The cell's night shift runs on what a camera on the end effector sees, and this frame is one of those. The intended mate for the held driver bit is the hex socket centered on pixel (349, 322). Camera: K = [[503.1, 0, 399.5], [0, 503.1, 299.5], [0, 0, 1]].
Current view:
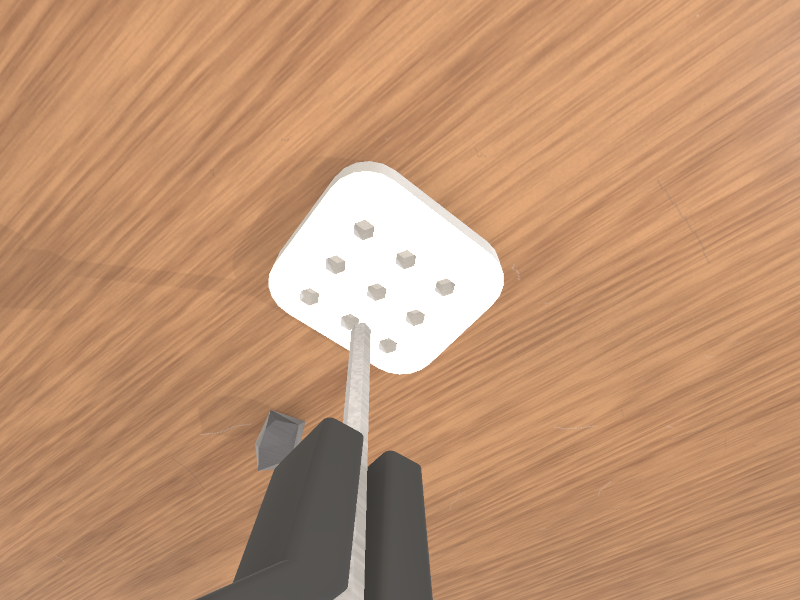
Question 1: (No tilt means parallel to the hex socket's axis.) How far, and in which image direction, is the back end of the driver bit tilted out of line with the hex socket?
2° to the right
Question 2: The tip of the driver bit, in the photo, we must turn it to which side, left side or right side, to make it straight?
right
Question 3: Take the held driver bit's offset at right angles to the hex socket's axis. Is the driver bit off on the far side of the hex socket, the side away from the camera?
No
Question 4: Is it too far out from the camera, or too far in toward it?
Too far in toward the camera, 3.7 mm.
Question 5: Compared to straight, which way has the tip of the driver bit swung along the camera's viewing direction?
Away from the camera
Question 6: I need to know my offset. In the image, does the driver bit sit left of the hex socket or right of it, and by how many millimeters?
Right of it, 3.4 mm
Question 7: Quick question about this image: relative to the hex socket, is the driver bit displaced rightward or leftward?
It's displaced rightward.
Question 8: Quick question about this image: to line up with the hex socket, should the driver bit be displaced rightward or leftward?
It should be displaced leftward.
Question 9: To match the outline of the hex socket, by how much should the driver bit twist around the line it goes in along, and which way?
Anticlockwise, 18°.
